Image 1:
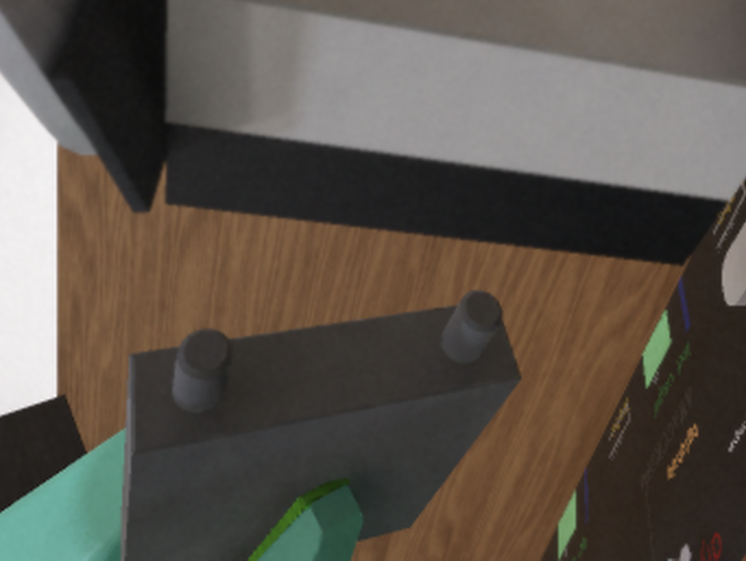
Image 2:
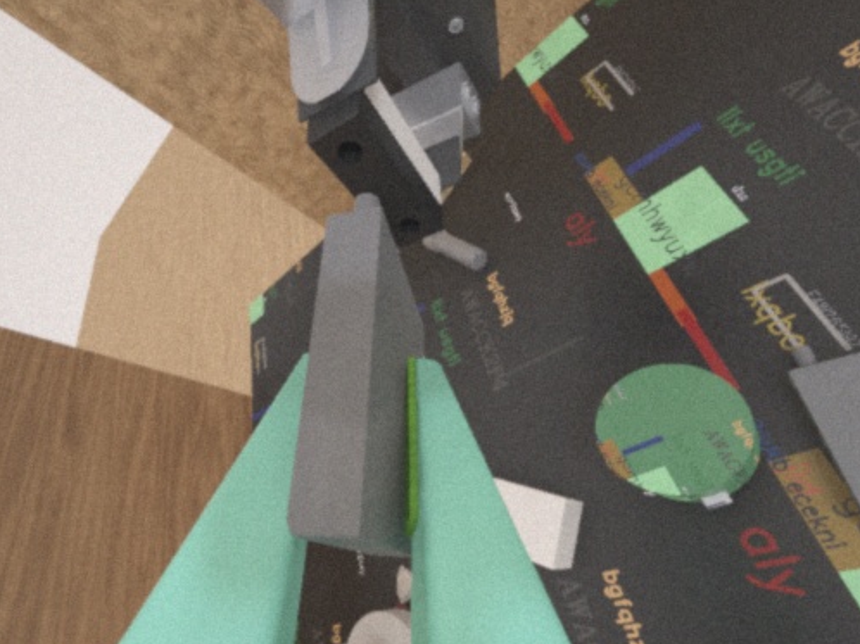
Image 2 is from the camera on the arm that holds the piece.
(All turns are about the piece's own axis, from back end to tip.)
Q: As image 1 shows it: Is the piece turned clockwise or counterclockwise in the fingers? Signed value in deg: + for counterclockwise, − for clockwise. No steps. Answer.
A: -18
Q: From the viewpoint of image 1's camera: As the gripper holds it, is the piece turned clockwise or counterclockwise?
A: Clockwise
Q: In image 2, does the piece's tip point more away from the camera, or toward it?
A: Away
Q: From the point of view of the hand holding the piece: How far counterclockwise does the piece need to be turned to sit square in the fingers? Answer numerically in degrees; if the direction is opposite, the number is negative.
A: -18
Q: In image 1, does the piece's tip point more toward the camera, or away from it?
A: Toward
